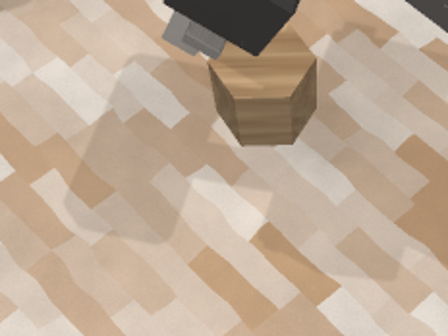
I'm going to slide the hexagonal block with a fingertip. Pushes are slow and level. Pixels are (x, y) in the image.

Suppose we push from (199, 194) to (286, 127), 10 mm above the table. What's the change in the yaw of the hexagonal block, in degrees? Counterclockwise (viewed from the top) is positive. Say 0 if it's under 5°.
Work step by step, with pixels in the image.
In the image, it goes mostly right.
The center of mass is at (264, 85). Projected to the push's height, it's at (265, 96).
The push's line passes below the center of mass.
Pushing right, below the center of mass, turns it counterclockwise.
Answer: 19
